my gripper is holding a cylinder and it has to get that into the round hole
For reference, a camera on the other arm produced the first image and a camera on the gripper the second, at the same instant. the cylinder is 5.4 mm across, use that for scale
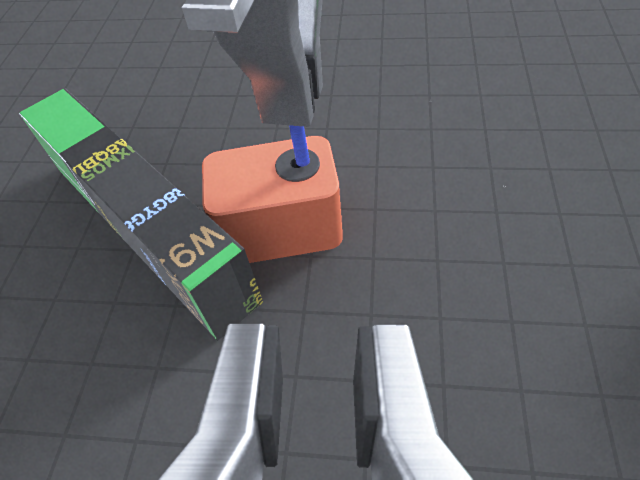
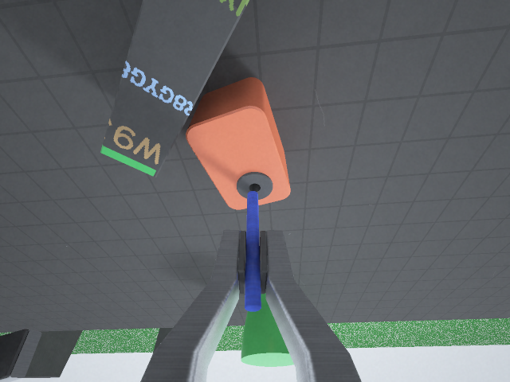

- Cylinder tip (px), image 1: (303, 162)
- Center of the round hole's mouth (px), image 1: (297, 162)
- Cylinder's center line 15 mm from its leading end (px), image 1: (297, 133)
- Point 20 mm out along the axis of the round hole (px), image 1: (291, 124)
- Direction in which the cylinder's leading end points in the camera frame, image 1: [0.10, 0.60, 0.80]
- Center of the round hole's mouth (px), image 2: (254, 187)
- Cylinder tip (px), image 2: (252, 194)
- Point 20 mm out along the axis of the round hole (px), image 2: (254, 219)
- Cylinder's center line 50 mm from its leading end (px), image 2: (252, 295)
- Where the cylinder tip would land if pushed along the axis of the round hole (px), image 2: (252, 192)
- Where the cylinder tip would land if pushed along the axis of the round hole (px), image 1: (303, 165)
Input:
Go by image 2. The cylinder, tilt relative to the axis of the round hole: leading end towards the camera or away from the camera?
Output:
Away
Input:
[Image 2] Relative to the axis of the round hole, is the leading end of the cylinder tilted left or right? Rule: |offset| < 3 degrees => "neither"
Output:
neither
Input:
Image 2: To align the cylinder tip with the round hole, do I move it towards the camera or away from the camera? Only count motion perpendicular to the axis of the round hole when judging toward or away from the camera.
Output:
Towards
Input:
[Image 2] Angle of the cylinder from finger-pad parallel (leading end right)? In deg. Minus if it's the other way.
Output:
-1
